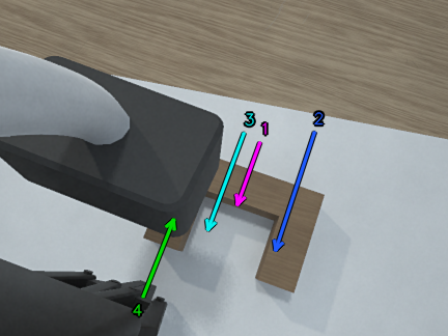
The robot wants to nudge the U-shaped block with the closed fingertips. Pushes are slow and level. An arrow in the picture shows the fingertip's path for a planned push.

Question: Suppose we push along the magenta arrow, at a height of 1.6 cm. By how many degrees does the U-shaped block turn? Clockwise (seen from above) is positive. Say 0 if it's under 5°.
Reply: 0
